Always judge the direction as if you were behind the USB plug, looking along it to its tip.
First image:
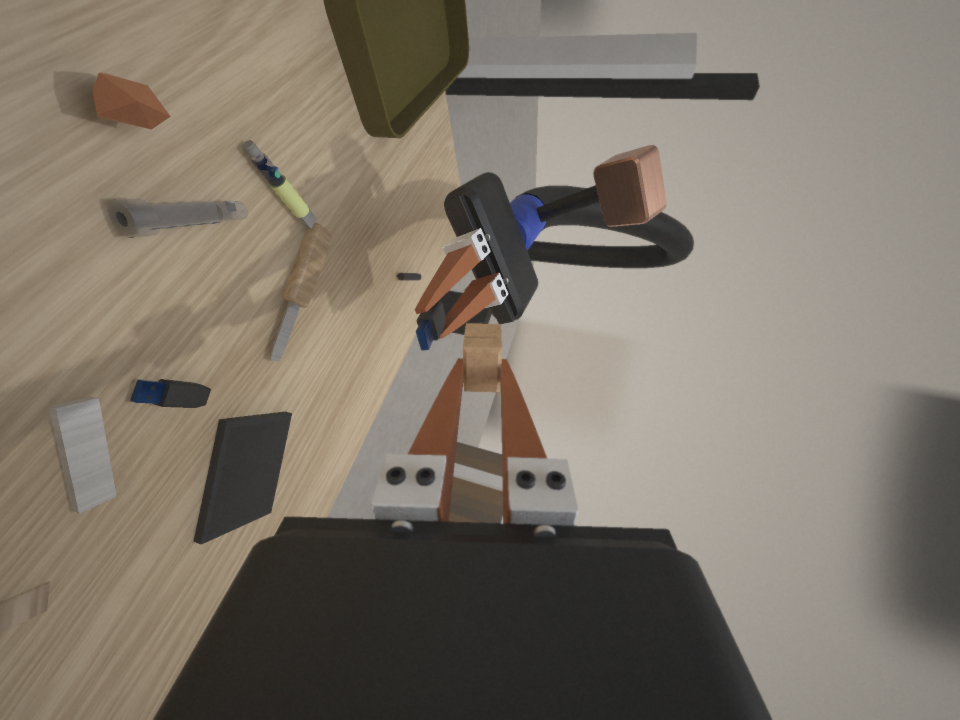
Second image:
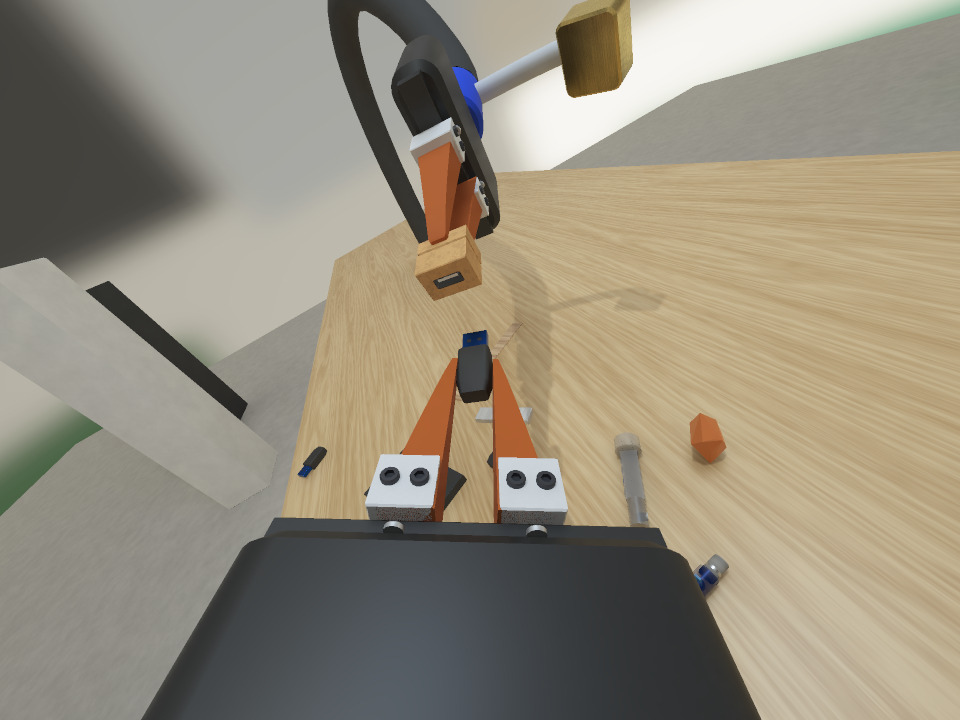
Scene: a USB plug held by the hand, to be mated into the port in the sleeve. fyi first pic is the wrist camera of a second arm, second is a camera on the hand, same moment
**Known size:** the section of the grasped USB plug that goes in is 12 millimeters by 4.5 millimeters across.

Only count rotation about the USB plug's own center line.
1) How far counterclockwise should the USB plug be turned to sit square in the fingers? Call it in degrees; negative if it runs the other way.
-15
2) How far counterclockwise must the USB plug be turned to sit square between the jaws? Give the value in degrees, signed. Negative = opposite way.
-15
